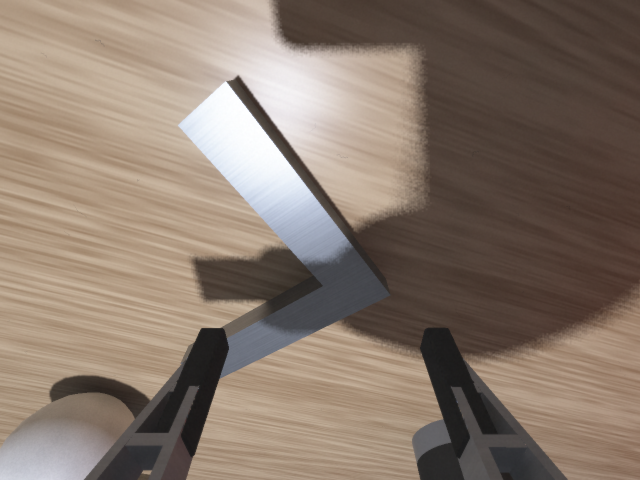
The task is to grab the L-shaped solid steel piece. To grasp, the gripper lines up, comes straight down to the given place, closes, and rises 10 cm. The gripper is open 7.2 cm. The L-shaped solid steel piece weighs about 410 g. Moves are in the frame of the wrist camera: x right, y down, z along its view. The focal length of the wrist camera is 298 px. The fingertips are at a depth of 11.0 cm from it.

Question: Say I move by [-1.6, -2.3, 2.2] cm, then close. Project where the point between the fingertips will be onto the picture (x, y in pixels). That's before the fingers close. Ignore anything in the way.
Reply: [287, 269]

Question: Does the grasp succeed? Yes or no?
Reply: No
